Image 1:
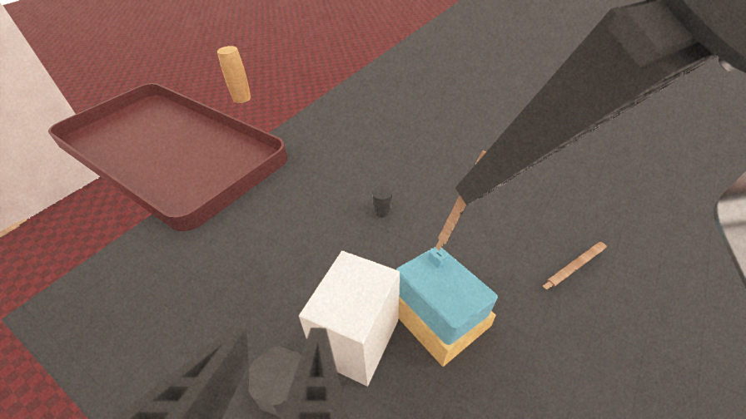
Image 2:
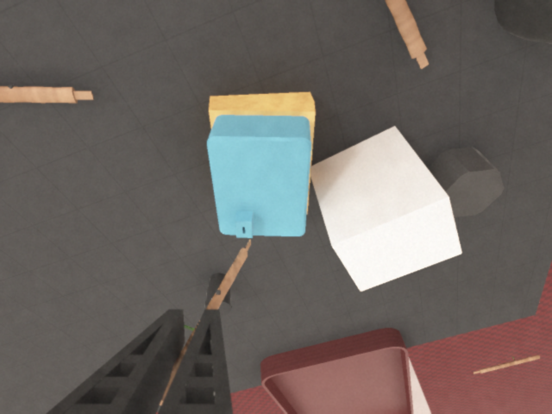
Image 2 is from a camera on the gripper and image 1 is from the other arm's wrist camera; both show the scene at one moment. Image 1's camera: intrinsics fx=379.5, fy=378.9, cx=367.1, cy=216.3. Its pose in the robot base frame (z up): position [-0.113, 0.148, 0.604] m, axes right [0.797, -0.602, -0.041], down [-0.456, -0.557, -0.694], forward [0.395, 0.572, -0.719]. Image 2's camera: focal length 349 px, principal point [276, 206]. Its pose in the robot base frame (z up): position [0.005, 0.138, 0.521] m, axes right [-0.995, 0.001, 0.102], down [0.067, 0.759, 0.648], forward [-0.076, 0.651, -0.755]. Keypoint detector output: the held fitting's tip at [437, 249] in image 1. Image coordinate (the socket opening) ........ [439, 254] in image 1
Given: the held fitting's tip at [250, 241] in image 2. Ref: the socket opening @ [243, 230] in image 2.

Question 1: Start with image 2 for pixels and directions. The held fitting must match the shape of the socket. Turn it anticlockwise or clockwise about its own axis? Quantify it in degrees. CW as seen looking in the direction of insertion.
Hard to tell from this view: somewhere between 31° clockwise and 10° anticlockwise. I'd look again from closer, or from another side.

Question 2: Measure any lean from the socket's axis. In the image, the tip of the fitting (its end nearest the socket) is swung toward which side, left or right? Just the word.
right

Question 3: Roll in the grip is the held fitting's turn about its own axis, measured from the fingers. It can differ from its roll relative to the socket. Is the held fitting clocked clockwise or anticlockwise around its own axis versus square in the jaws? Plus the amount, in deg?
Unclear from this view: somewhere between 17° clockwise and 24° anticlockwise. A closer look or another angle would help.

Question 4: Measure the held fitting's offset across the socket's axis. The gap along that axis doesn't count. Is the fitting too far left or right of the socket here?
right

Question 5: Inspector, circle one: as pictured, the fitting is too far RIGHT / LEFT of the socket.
Right
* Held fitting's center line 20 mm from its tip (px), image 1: [450, 223]
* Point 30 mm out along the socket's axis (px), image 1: [448, 219]
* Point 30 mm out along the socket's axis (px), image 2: [235, 287]
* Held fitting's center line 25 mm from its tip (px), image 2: [224, 288]
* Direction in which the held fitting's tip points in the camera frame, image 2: [0.33, -0.61, 0.72]
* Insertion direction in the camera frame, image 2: [0.04, -0.65, 0.76]
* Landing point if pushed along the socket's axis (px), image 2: [251, 230]
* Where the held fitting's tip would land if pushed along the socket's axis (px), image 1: [435, 256]
